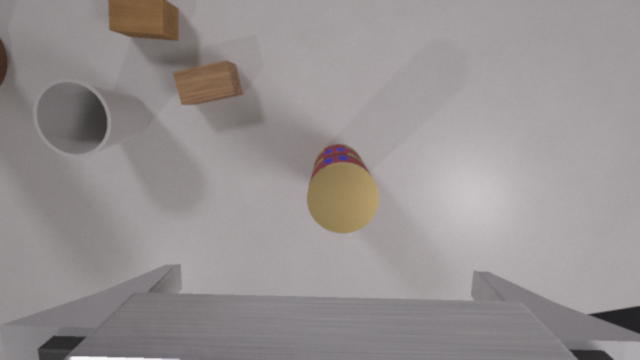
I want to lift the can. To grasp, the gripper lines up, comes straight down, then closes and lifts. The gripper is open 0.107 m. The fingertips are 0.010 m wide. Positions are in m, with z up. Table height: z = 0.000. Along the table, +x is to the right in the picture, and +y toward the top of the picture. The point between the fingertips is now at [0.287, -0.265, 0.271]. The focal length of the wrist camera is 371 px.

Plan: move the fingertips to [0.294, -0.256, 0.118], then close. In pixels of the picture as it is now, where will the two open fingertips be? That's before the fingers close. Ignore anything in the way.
[267, 176] and [407, 178]

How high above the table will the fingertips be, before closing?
0.118 m

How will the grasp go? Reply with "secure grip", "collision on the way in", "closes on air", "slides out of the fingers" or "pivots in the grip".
secure grip

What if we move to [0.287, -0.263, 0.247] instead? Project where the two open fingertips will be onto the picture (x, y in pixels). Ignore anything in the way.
[203, 248] and [450, 254]

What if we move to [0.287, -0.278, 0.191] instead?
[236, 236] and [418, 240]

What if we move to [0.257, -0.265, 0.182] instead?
[189, 209] and [365, 213]
